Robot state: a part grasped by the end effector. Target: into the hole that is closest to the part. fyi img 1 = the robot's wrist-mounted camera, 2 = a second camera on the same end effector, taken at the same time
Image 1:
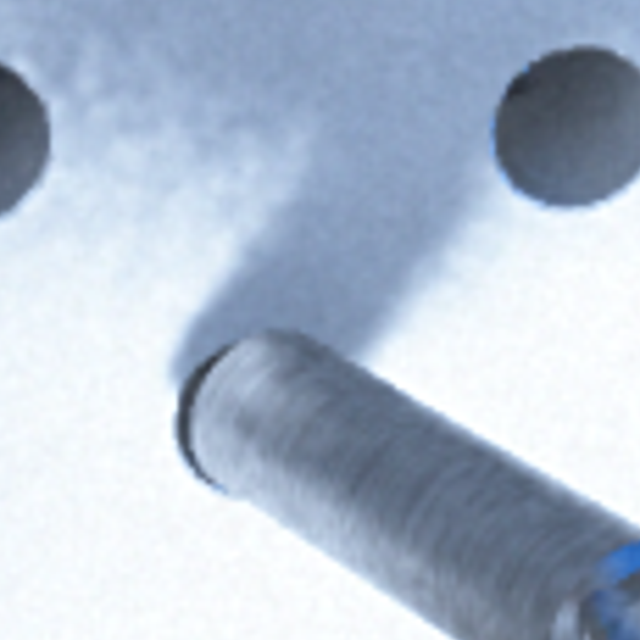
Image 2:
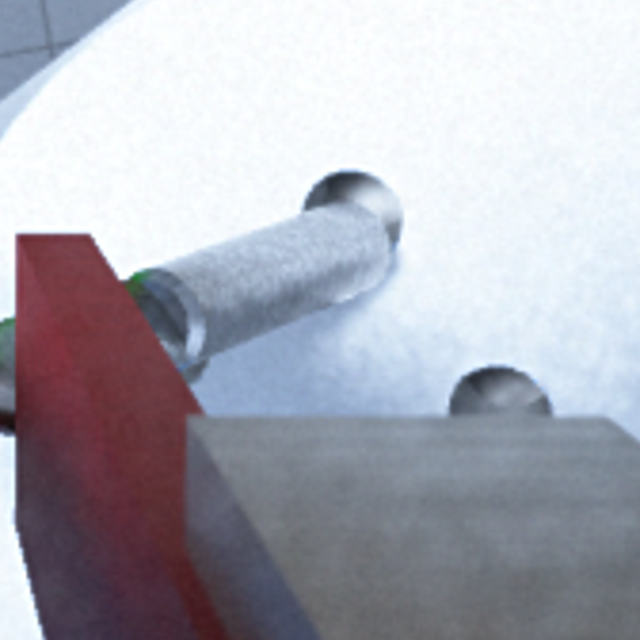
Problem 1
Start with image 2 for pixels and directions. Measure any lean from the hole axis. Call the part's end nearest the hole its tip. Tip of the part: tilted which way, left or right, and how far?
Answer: 21° to the right
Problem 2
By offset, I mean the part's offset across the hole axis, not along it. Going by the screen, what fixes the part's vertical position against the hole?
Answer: Bring it higher
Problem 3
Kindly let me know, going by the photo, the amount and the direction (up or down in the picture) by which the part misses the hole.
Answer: Down, 1.8 mm
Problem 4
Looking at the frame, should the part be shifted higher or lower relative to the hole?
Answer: Higher
